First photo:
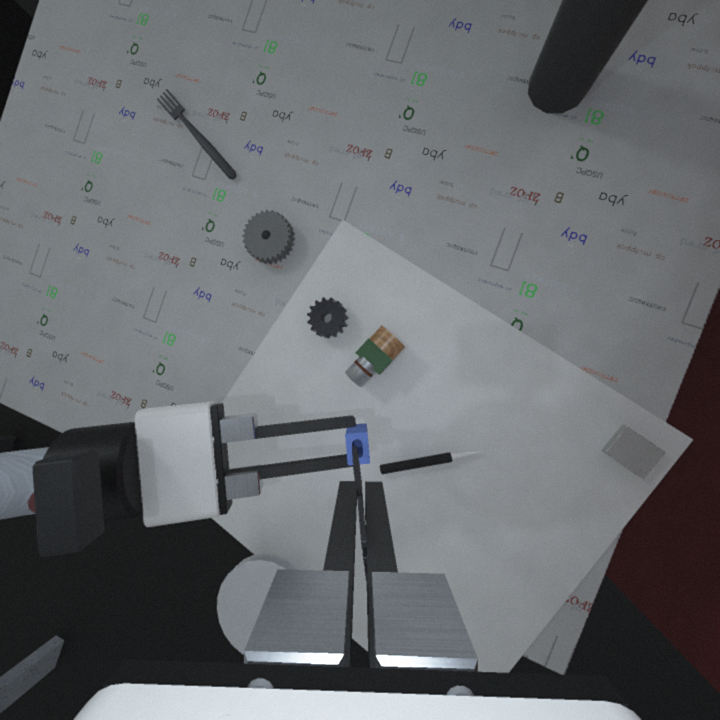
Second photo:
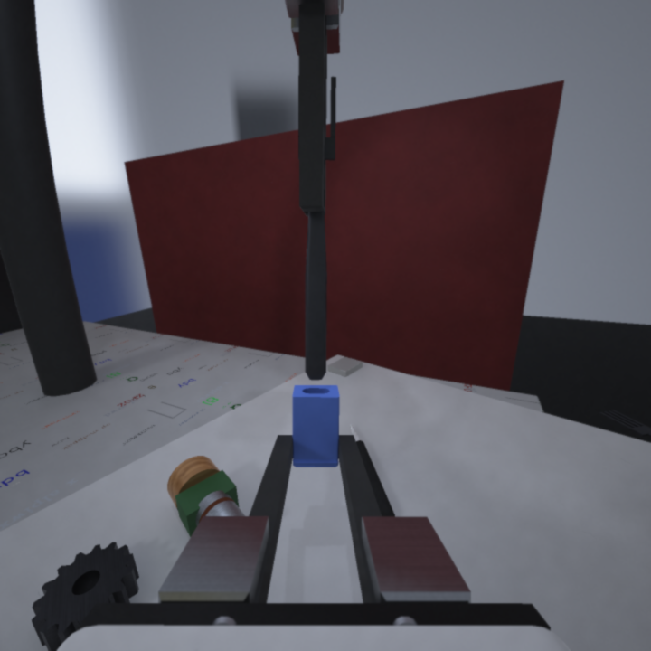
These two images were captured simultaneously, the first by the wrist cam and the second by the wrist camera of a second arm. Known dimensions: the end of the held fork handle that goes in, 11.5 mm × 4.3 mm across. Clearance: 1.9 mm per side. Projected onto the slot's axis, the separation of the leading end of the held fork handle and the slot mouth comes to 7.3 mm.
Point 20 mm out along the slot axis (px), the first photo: [357, 455]
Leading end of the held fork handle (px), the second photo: [315, 379]

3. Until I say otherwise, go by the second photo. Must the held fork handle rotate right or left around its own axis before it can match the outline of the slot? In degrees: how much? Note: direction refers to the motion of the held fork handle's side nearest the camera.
Left, 1.9 deg
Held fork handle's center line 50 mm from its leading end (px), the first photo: [357, 471]
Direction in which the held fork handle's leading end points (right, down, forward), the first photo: [-0.02, 0.01, 1.00]
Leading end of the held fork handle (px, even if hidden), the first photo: [355, 451]
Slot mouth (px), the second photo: [316, 390]

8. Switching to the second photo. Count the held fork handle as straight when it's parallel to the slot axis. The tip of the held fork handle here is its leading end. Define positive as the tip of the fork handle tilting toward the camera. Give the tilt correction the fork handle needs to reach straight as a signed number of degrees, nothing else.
-2.7
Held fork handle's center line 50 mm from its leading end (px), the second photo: [316, 287]

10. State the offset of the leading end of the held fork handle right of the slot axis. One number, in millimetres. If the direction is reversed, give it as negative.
0
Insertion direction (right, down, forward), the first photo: [0.03, 0.01, 1.00]
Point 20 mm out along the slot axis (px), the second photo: [316, 355]
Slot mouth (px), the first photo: [357, 448]
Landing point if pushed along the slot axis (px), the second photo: [315, 392]
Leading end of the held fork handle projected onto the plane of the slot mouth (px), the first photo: [355, 448]

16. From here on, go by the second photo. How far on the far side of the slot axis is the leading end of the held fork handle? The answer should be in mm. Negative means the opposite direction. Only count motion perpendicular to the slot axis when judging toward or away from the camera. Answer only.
-2
